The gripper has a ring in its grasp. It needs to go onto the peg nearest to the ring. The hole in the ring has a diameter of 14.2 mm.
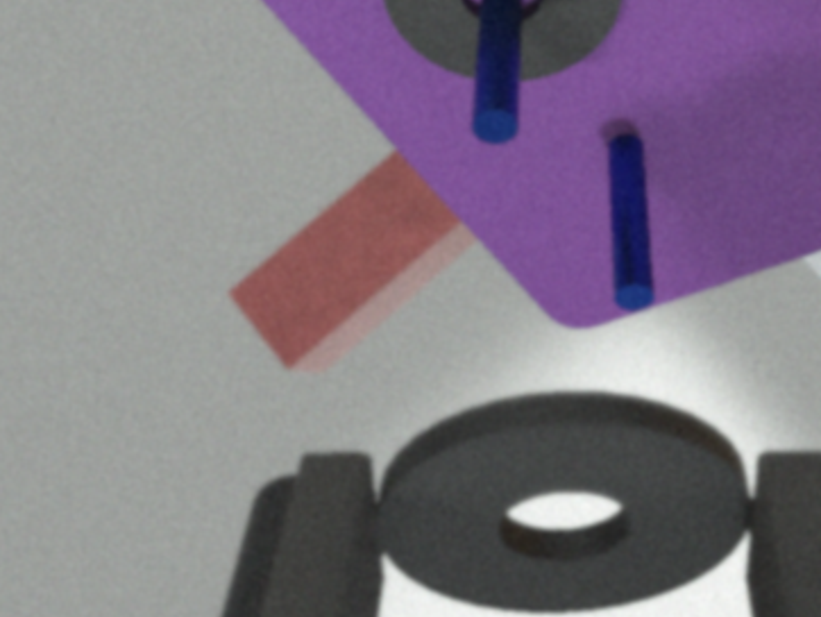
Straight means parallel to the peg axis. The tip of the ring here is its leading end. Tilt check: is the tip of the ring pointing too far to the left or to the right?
left
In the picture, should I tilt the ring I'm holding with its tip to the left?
No
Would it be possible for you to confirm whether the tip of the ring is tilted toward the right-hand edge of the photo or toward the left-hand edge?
It is tilted toward the left-hand edge.
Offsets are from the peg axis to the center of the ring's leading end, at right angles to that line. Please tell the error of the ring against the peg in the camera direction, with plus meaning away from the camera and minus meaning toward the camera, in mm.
-5 mm
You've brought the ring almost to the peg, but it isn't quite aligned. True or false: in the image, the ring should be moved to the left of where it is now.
True
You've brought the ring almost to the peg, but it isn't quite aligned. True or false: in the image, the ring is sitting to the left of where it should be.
False
